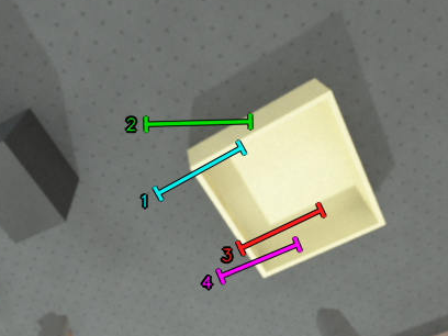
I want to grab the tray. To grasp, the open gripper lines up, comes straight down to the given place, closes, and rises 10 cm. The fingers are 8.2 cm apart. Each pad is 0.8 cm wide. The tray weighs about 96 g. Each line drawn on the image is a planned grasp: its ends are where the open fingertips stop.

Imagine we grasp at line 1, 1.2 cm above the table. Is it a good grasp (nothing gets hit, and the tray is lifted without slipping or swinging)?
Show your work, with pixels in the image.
Open fingertips: (158, 193) and (241, 147)
Way in: clear.
The fingers overlap it by 2.0 cm from their tips.
Width at the pads: 0.3 cm
Once gripped, the pads press on it head-on.
Weight: about 96 g
Center of mass: (284, 184), 7.7 cm horizontally from the middle of where it's gripped
The pads can hold that.
Answer: Yes
